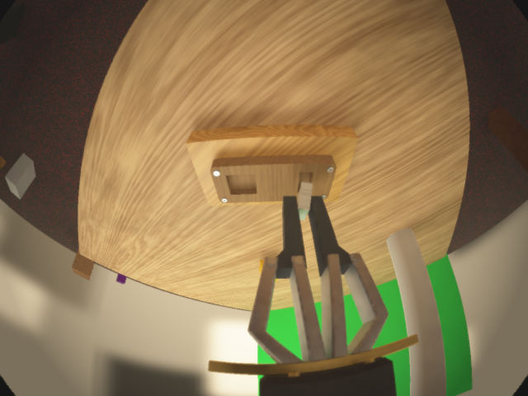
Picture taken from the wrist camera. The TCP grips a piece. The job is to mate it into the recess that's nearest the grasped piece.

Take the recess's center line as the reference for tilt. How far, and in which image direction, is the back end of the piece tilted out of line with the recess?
16° to the left

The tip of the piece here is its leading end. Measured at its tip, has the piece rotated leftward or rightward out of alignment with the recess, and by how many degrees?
Rightward, 16°

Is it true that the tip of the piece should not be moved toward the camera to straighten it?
Yes

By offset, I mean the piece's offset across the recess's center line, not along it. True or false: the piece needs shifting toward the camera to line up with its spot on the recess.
False
